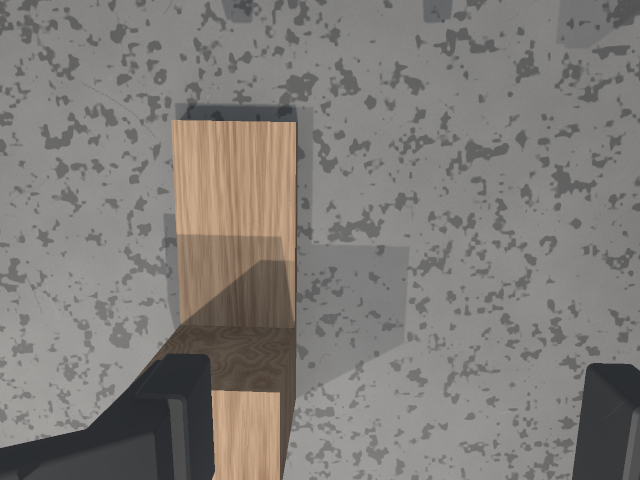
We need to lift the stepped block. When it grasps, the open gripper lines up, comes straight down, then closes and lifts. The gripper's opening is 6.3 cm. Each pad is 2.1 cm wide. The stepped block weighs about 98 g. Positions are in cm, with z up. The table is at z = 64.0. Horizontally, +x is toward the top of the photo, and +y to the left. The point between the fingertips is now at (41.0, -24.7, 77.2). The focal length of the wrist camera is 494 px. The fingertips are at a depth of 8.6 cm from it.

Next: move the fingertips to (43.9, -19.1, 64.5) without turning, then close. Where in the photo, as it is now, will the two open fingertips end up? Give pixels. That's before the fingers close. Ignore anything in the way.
(152, 182) and (302, 183)

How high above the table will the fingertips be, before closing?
0.5 cm

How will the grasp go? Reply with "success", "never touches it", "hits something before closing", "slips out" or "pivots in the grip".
success
